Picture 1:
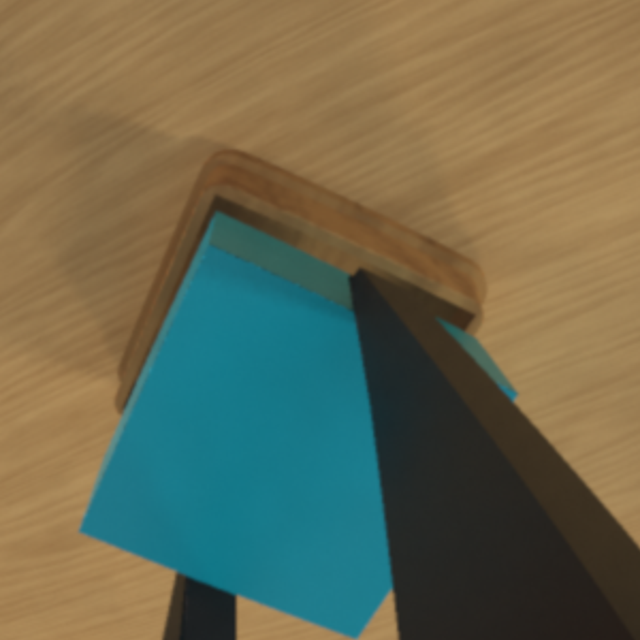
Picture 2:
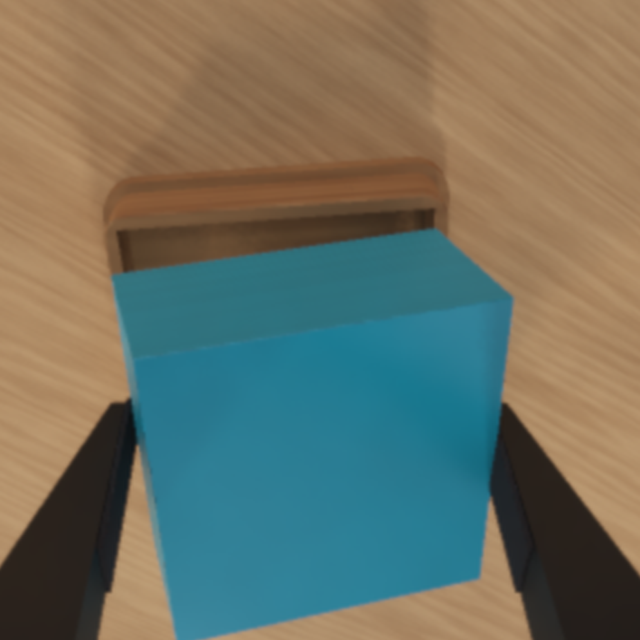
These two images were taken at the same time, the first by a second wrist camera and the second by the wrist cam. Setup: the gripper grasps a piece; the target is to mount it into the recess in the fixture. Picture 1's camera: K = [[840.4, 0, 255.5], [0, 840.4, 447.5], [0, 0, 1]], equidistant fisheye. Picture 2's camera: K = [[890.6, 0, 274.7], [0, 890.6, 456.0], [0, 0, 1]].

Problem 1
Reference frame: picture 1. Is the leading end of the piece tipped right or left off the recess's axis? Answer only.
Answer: Left

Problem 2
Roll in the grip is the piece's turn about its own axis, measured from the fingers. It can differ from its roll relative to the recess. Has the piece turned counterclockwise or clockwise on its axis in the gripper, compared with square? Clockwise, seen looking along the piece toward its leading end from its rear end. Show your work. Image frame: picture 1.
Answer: Across its leading end, its midline runs from (155, 341) to (407, 453)
Square in the fingers, that would run from (158, 335) to (403, 458)
So it's rolled about 3° counterclockwise
So: Counterclockwise

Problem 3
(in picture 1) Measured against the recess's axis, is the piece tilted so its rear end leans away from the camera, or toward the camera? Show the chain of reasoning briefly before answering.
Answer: Leading end at (285, 398)
20 mm back along its center line: (290, 441)
If it were straight, that would be at (276, 462)
The difference has a component of 20.2 px toward the camera
At about 4.36 px/mm, that's 20.2 / 4.36 = 4.6 mm
Its rear end leans asin(4.6 / 20) = 13° that way, so its leading end points away from the camera
So: Toward
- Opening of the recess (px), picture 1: (289, 363)
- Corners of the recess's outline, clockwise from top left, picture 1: (215, 193), (476, 314), (347, 500), (122, 409)
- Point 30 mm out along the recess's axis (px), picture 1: (276, 453)
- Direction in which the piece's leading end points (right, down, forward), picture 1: [-0.01, -0.44, 0.90]
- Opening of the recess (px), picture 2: (284, 360)
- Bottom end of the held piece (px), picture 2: (285, 394)
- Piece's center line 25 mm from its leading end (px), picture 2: (324, 470)
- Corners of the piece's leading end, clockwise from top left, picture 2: (110, 274), (436, 228), (419, 486), (153, 539)
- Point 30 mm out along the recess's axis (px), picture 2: (286, 446)
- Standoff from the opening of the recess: 12.5 mm
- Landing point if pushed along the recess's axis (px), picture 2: (284, 361)
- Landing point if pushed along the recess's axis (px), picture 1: (290, 364)
